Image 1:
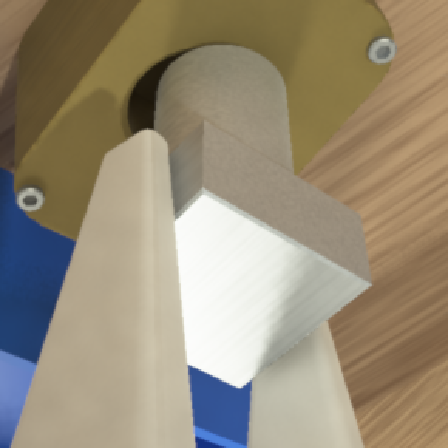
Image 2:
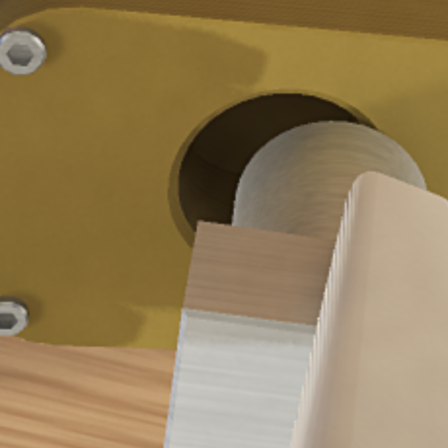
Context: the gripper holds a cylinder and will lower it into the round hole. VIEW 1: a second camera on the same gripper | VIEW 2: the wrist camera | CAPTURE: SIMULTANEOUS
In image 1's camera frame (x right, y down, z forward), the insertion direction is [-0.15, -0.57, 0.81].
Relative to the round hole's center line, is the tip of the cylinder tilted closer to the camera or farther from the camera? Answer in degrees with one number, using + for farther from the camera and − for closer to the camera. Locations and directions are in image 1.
-3
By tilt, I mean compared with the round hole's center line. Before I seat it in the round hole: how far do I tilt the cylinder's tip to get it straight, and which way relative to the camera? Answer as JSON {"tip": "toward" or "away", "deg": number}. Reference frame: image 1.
{"tip": "away", "deg": 3}
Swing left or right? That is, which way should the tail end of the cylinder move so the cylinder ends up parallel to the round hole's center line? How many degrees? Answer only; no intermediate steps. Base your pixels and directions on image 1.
9 degrees right
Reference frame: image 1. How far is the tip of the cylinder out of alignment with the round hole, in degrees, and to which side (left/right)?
9 degrees, right
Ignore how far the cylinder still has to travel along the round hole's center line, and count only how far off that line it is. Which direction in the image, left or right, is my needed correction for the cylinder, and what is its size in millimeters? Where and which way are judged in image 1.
Left, 5.4 mm
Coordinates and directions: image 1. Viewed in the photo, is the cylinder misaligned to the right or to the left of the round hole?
Right
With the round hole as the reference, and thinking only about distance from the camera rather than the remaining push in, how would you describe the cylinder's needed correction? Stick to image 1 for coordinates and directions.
Further from the camera
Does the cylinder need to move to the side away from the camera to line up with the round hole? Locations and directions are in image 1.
Yes
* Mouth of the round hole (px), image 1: (195, 113)
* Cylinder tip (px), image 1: (221, 98)
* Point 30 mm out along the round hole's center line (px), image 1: (219, 211)
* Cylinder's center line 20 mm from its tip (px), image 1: (222, 169)
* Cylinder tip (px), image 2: (332, 208)
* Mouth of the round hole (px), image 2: (282, 188)
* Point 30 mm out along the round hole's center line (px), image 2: (315, 345)
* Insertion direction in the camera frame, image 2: [-0.16, -0.53, 0.84]
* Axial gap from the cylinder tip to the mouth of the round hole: 2.2 mm
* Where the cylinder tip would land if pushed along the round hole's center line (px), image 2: (329, 198)
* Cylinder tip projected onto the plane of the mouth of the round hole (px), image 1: (219, 92)
